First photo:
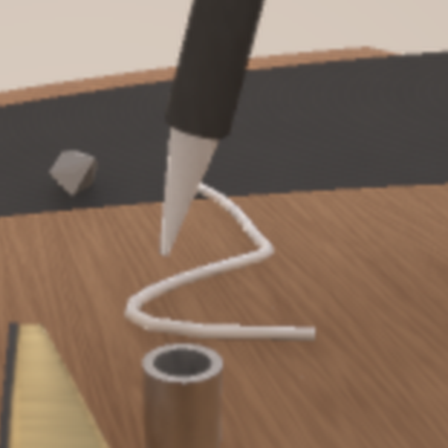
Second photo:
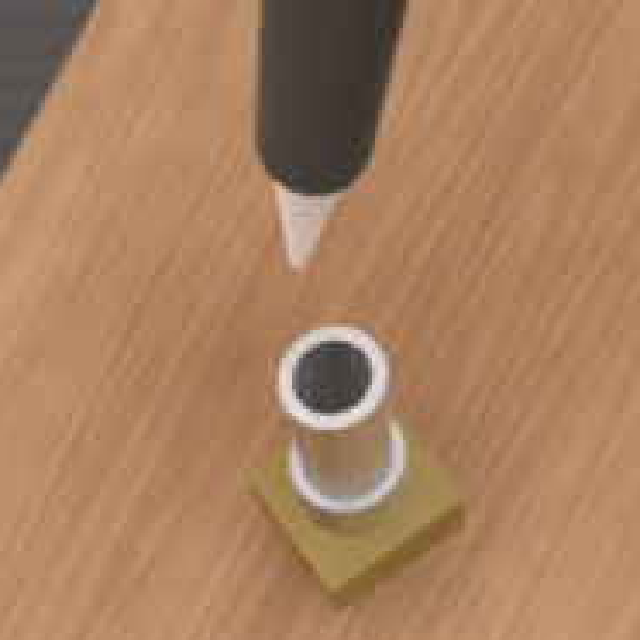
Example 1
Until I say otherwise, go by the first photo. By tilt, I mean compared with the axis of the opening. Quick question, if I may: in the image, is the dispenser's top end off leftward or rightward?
It is off 14° rightward.

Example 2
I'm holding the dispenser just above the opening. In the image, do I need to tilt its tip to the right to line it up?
Yes

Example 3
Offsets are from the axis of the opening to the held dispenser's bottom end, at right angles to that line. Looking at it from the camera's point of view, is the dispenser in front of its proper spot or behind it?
behind

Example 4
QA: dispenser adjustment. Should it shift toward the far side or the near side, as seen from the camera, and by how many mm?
Near side, 1 mm

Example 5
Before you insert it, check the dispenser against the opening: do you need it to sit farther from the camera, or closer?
Closer

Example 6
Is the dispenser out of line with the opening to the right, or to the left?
left

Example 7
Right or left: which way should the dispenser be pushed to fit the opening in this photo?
It should be pushed to the right.
